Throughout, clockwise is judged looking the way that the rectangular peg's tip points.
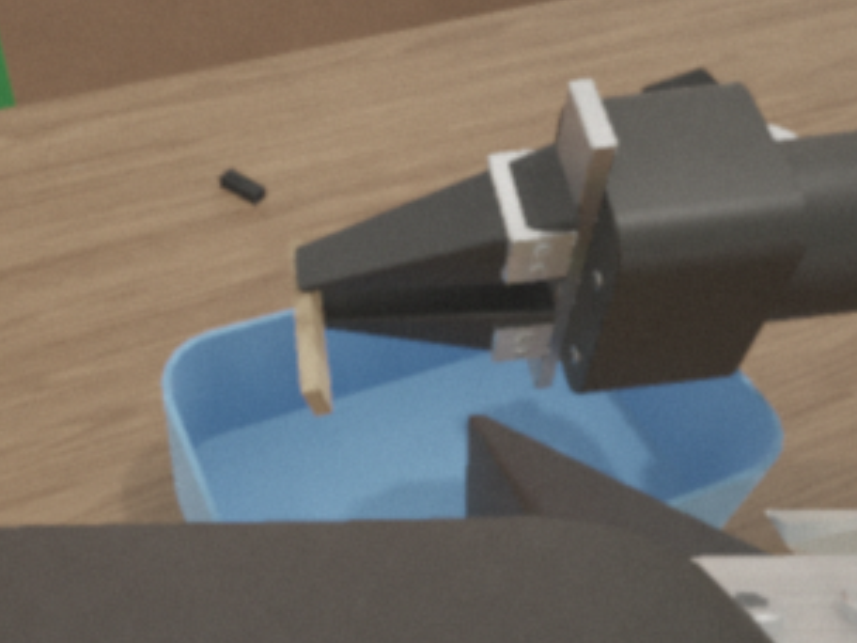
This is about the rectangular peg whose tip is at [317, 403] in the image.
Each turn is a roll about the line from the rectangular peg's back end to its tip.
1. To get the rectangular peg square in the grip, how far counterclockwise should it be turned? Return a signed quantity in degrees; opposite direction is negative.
12
